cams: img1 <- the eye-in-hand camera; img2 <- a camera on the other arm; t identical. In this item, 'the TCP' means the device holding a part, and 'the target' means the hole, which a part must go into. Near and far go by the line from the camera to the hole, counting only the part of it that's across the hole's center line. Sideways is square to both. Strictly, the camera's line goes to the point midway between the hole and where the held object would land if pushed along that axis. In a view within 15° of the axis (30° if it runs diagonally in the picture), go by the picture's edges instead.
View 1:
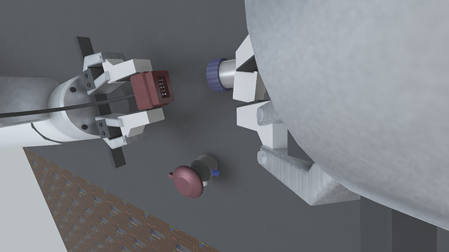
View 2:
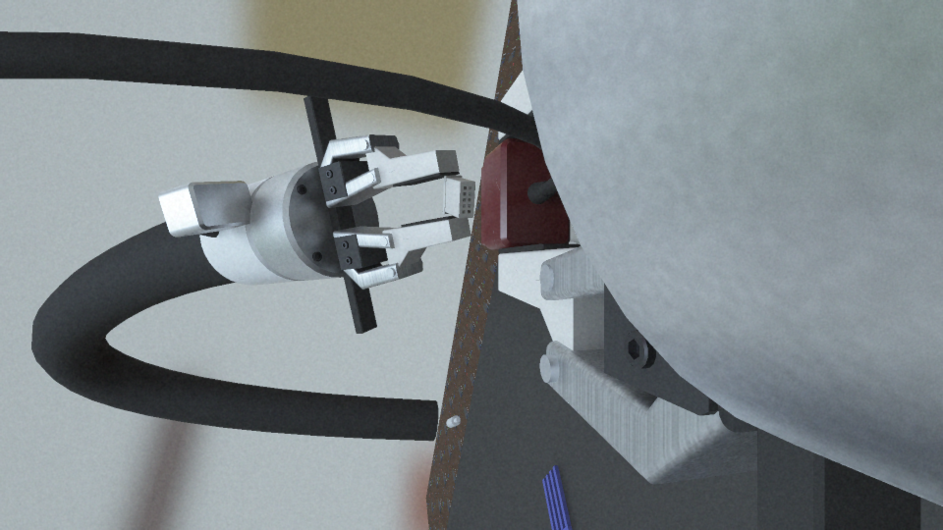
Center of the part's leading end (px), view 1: x=237, y=85
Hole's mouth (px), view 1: x=163, y=86
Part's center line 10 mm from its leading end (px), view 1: x=251, y=87
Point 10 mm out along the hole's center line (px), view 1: x=173, y=84
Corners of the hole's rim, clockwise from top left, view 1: x=156, y=75, x=165, y=75, x=170, y=97, x=162, y=98
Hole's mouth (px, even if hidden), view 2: x=505, y=206
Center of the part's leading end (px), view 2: x=467, y=199
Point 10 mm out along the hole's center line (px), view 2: x=495, y=210
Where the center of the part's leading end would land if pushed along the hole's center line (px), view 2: x=512, y=171
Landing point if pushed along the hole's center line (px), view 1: x=169, y=100
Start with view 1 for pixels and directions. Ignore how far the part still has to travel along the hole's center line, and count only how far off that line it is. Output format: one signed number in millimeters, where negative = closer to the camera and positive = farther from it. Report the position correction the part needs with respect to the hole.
-1
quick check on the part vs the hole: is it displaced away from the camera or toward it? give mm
away from the camera, 1 mm
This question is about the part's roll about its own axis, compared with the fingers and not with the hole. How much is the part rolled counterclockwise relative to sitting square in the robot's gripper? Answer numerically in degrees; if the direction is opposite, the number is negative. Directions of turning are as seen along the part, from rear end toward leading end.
8
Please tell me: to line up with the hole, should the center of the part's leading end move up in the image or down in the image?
Up
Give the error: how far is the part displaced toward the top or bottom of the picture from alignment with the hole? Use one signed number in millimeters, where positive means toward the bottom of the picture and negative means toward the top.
+10 mm
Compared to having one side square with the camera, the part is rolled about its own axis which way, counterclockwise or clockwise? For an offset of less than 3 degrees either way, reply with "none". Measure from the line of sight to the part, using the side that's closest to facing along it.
Counterclockwise
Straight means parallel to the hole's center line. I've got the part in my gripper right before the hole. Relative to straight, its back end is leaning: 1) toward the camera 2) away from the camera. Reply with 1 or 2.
1
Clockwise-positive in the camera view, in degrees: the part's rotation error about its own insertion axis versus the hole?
3°
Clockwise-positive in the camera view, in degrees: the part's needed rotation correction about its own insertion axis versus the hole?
-3°
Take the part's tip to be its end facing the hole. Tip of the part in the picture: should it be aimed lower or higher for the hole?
lower
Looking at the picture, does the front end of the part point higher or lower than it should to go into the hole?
higher
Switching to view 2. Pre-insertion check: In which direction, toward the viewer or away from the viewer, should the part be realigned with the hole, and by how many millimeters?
Toward the viewer, 7 mm
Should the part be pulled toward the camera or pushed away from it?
pulled
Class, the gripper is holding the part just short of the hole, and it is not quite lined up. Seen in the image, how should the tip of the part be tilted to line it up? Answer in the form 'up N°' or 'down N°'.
up 21°
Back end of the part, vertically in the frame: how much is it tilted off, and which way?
21°, up
